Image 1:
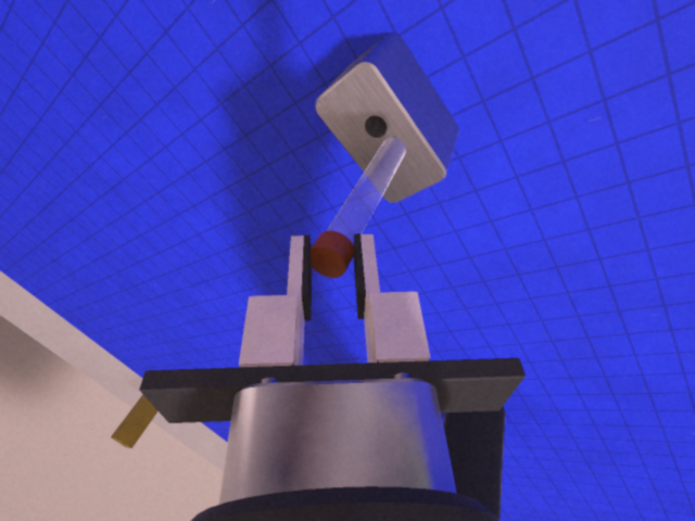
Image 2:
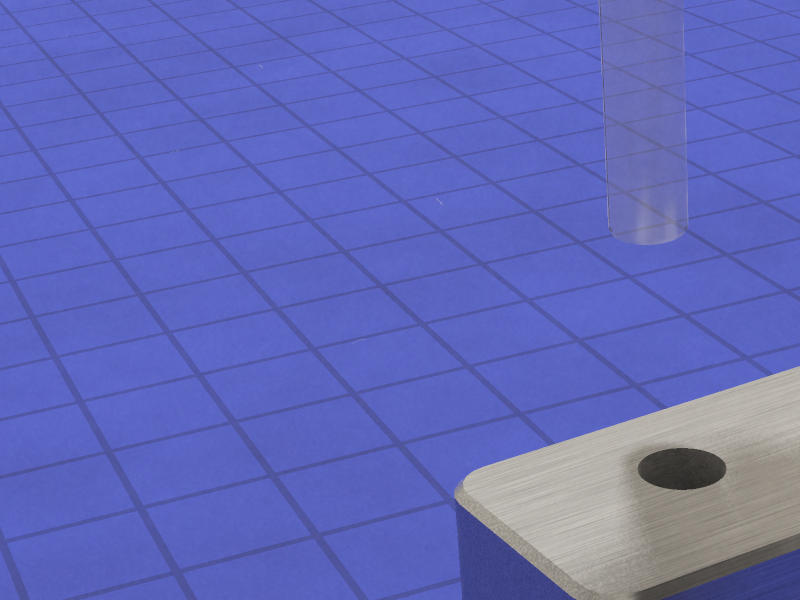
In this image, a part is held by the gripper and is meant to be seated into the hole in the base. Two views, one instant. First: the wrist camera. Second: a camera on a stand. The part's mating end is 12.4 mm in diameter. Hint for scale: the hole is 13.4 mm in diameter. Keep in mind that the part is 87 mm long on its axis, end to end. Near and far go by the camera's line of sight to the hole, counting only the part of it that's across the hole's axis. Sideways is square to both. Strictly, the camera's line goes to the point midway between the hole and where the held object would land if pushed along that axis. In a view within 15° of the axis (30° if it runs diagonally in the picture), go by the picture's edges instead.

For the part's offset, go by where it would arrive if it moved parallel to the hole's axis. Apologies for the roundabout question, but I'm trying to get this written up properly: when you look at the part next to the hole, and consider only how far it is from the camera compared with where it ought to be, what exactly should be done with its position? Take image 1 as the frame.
Move it farther from the camera

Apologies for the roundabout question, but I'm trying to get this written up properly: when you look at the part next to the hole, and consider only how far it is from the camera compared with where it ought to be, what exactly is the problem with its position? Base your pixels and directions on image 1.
It's too close to the camera

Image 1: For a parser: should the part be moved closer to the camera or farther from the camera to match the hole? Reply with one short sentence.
It should be moved farther from the camera.

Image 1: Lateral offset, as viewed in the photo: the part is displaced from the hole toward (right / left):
Right

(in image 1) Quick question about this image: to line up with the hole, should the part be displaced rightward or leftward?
It should be displaced leftward.

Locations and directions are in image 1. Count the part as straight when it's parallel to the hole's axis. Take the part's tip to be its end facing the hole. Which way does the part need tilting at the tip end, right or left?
Left
